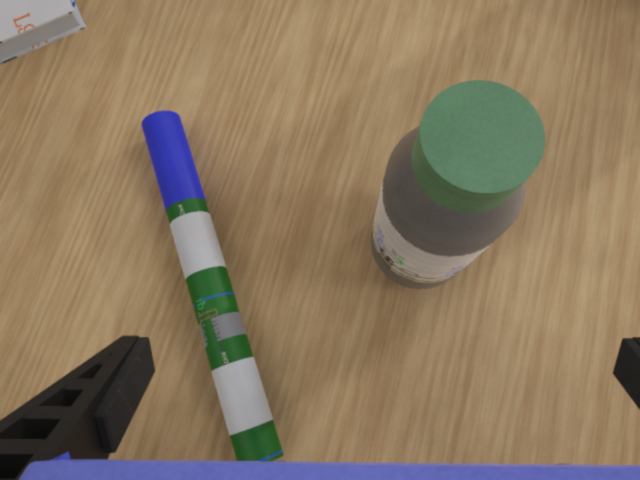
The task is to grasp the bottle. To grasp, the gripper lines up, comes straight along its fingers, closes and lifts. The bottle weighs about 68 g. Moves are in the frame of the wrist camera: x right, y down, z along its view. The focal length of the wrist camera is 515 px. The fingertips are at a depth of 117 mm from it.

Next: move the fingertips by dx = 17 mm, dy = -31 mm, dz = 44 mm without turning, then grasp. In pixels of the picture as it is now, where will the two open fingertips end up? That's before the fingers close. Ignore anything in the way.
[251, 223] and [588, 222]

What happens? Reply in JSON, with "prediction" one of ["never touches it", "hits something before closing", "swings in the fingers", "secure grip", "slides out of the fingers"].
{"prediction": "secure grip"}
